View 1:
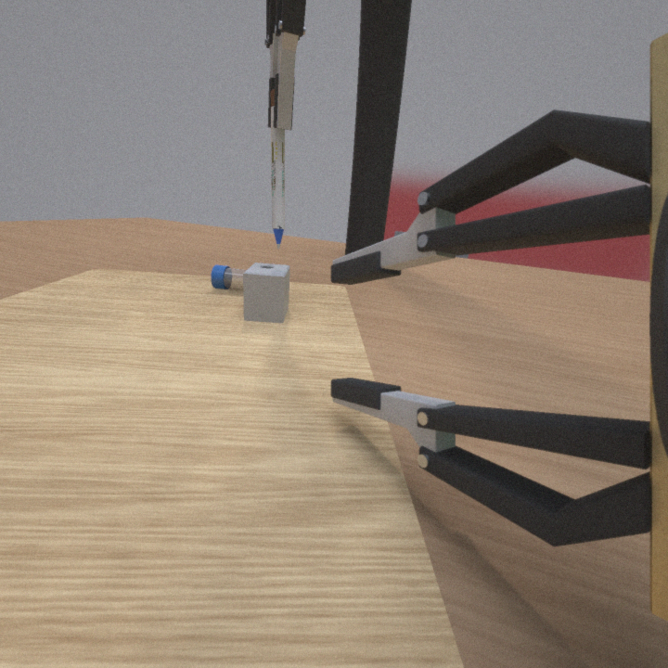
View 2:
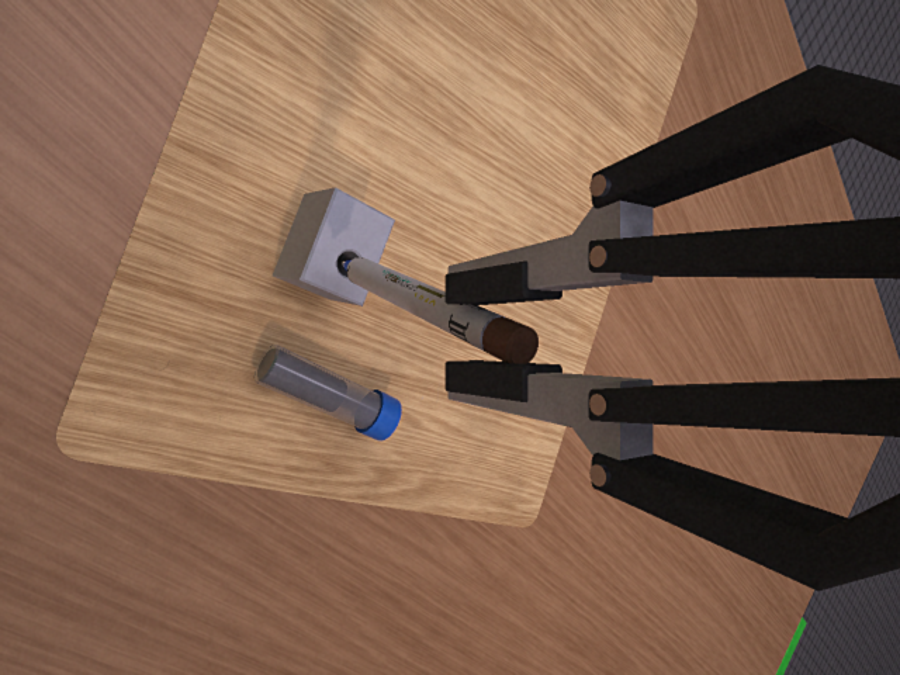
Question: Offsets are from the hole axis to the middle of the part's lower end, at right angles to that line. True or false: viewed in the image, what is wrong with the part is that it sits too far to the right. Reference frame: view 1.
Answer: True
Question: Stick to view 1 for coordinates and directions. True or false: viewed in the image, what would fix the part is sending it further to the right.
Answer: False
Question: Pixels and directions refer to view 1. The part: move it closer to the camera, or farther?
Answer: Closer
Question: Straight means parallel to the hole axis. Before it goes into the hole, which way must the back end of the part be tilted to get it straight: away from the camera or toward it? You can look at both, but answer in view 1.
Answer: The back end must be tilted 8.9° toward the camera.
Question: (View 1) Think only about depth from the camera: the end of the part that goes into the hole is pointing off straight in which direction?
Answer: Toward the camera
